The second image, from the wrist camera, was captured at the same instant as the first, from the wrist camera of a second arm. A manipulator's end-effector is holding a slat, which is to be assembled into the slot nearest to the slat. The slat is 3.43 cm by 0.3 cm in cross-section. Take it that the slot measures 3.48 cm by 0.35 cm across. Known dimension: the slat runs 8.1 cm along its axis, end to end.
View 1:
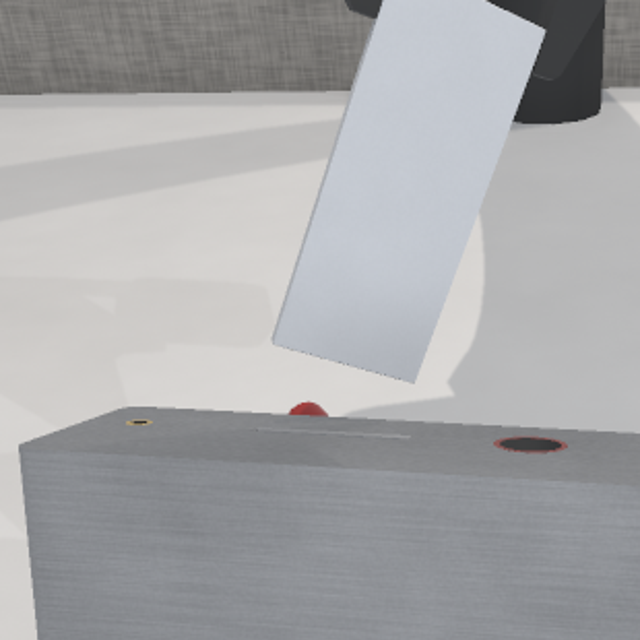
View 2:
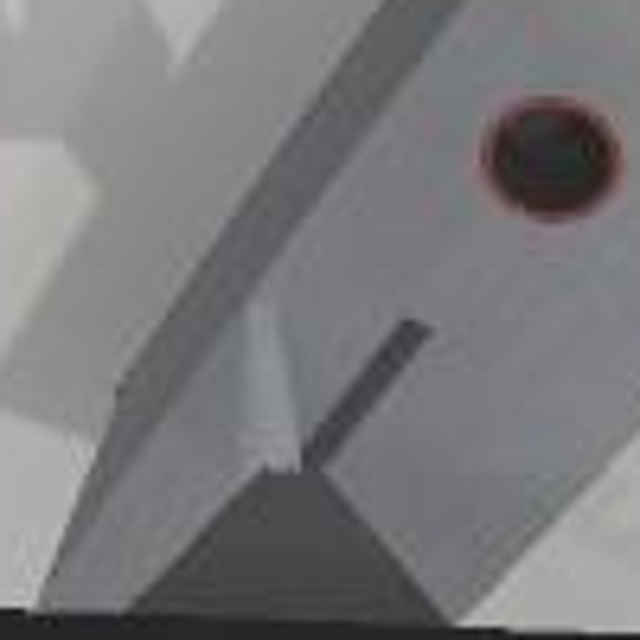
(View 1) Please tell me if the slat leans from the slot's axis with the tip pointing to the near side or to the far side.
far side

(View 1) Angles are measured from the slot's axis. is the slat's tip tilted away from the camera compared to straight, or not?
yes

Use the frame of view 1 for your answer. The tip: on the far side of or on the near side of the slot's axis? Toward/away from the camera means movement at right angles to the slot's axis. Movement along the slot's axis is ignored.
far side

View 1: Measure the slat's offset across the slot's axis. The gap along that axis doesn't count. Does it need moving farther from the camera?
No.

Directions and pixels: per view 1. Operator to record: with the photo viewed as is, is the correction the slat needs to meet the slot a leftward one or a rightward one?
Leftward

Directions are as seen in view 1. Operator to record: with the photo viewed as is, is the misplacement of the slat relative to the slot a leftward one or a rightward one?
Rightward

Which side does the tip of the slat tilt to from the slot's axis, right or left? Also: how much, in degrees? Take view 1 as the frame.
left, 19.0°

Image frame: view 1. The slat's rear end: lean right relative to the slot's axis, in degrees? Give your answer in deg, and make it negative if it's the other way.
19.0

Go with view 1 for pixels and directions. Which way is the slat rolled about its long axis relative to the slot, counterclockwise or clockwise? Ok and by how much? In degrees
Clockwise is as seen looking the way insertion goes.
counterclockwise, 29.6°

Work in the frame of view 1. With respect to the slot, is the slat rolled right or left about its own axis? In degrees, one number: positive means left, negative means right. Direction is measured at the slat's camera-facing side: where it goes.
-29.6
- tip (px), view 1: (344, 362)
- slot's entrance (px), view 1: (329, 433)
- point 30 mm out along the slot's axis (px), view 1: (327, 296)
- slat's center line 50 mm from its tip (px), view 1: (419, 147)
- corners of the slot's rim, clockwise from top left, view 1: (251, 430), (257, 427), (407, 436), (404, 439)
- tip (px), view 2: (257, 444)
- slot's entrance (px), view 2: (343, 420)
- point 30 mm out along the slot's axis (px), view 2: (307, 572)
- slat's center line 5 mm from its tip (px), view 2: (258, 458)
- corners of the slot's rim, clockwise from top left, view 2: (406, 318), (430, 333), (285, 514), (262, 502)
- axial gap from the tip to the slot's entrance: 14.4 mm
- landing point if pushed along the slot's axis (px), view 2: (276, 377)
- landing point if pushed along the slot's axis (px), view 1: (345, 424)

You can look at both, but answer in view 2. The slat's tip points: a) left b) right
a

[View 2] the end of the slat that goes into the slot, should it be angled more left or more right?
right

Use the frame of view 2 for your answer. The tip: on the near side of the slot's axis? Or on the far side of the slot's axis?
near side

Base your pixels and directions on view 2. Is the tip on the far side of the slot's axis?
no
